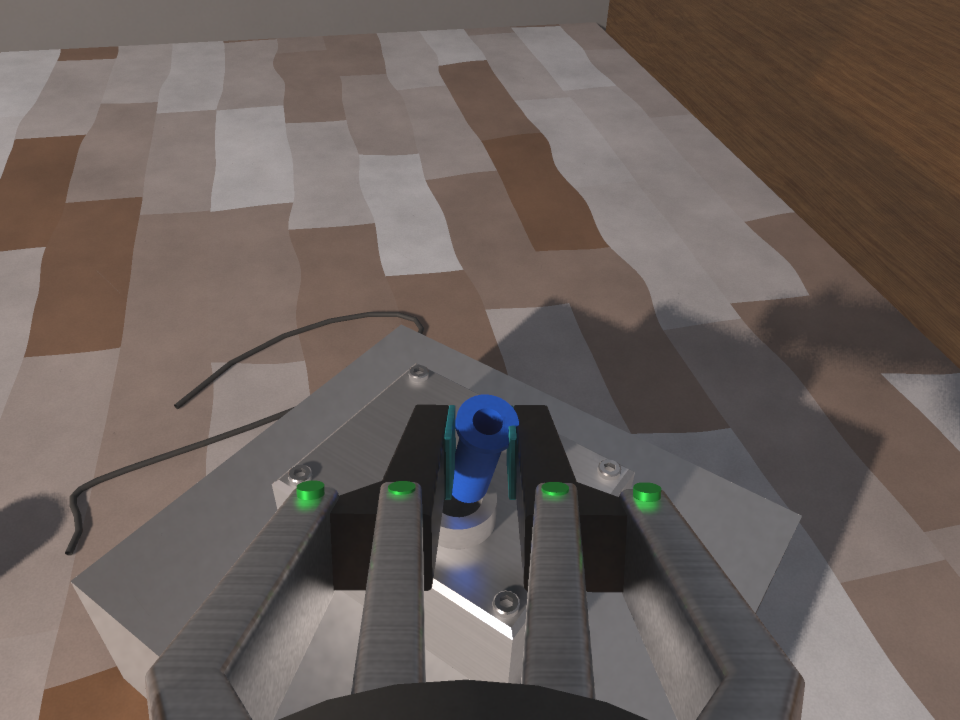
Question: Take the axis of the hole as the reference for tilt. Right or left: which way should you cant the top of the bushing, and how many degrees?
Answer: Left, 7 degrees

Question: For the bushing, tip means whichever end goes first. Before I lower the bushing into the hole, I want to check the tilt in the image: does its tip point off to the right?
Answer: No

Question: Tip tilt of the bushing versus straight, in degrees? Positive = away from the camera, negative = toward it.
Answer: +15°

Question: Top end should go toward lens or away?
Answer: away

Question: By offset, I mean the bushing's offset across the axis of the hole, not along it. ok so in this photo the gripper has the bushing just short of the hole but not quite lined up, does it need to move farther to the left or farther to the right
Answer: farther to the left
